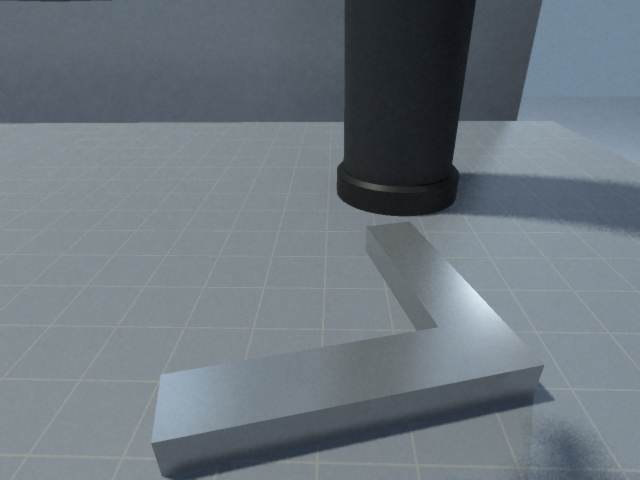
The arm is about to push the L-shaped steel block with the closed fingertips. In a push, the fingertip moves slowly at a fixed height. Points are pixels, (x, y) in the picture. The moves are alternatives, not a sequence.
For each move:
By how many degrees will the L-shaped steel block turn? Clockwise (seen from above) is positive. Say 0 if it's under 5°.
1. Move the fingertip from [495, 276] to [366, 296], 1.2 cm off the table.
-21
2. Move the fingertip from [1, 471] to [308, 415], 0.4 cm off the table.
-12
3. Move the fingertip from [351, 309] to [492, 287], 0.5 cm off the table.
23
